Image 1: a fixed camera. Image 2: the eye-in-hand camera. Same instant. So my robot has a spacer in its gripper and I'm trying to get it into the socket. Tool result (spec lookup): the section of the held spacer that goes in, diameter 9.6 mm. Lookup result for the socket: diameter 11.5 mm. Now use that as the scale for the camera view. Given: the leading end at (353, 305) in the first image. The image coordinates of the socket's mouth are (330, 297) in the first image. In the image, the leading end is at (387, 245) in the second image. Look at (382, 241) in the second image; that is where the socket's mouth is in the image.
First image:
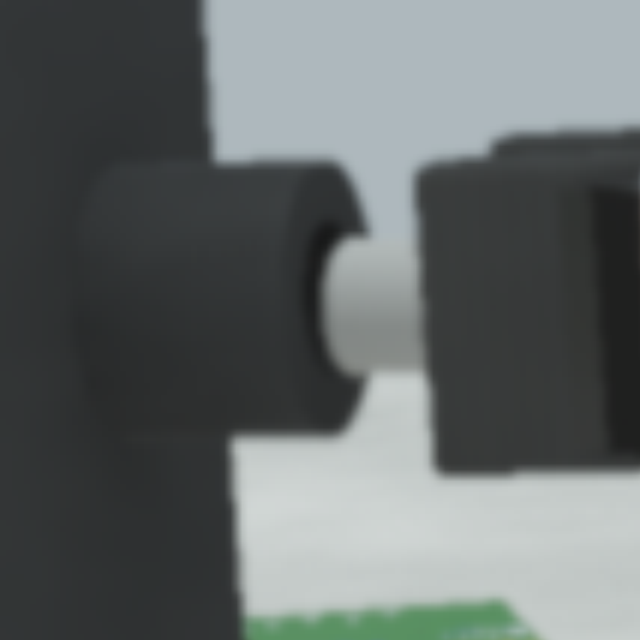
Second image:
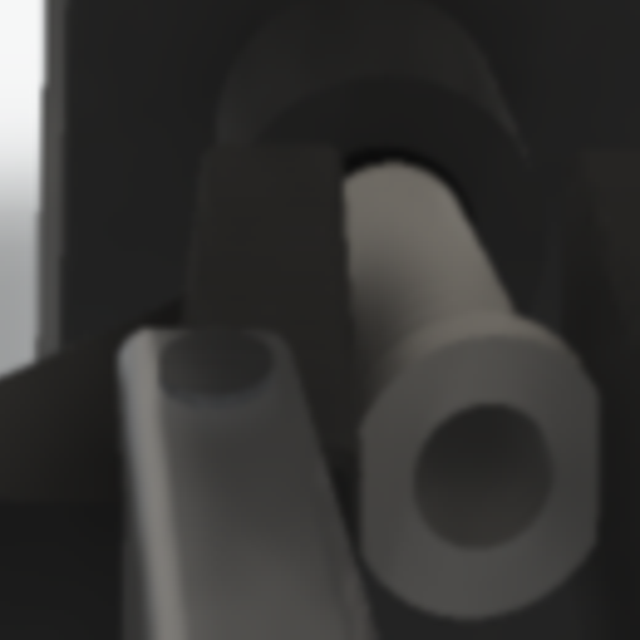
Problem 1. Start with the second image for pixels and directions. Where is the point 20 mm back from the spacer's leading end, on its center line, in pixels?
(473, 452)
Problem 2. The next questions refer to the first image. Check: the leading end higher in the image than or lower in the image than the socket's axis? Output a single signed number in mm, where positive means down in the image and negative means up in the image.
0.6
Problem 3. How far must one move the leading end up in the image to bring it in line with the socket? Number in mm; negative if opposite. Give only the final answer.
0.6
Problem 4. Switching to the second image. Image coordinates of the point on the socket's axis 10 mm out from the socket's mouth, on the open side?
(401, 333)
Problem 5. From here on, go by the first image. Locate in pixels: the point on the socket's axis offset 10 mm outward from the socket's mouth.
(462, 295)
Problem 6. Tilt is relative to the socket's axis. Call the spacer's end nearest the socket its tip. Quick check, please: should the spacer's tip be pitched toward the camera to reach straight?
Yes
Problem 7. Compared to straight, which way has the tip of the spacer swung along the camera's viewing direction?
Away from the camera
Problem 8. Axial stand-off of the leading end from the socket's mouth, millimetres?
1.7 mm
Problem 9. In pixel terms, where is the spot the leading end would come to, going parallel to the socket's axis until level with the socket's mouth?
(330, 306)
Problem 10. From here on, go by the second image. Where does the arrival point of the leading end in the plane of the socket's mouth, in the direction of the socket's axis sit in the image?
(384, 231)
